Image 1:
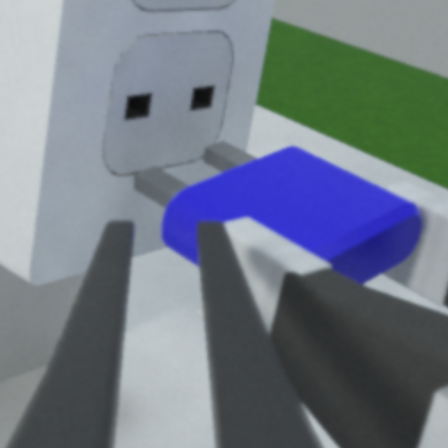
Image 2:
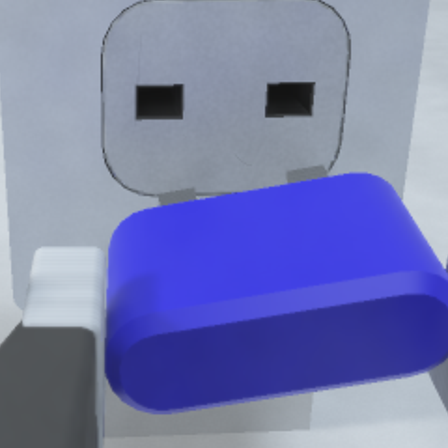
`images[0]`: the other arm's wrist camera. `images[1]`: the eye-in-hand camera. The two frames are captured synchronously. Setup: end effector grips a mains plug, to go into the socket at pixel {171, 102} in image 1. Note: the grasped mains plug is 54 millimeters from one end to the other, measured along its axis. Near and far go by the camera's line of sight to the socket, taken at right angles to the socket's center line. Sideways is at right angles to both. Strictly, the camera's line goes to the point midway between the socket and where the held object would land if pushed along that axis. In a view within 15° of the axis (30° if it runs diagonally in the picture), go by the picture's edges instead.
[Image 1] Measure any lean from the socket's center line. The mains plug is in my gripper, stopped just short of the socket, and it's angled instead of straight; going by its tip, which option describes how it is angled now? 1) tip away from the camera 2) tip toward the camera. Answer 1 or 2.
1
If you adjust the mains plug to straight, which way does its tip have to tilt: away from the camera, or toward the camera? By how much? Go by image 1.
Toward the camera, 3 degrees
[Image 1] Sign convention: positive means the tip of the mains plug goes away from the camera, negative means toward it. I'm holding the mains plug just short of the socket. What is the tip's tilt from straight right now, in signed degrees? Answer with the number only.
3
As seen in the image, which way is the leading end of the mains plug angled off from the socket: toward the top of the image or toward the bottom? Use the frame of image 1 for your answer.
top
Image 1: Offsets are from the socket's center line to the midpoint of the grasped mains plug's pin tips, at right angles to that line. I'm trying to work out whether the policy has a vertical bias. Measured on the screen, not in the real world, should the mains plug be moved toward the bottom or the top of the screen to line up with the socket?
Top
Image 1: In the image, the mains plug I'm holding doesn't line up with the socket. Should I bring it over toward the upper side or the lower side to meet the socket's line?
upper
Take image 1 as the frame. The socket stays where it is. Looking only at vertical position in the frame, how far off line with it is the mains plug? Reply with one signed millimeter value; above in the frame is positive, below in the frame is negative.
-13 mm
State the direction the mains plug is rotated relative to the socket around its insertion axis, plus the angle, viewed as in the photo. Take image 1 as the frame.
counterclockwise, 11°
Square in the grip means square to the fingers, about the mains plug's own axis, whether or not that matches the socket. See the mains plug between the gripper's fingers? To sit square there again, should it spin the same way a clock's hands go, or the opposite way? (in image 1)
It should spin the same way as a clock's hands, by 11°.
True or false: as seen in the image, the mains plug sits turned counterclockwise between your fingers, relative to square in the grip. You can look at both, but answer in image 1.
True
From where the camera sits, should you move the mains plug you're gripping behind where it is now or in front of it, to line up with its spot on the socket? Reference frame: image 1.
In front
